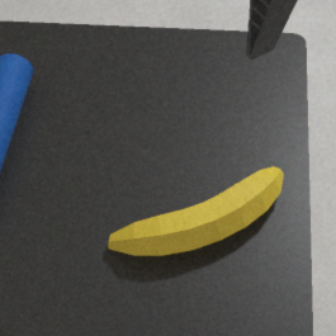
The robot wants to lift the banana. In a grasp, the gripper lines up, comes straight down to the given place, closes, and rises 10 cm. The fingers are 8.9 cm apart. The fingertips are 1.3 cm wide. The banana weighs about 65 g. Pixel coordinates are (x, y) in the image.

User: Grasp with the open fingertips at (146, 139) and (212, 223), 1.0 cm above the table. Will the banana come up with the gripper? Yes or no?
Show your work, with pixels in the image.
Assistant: Way in: a finger hits the banana at (211, 212).
Answer: No
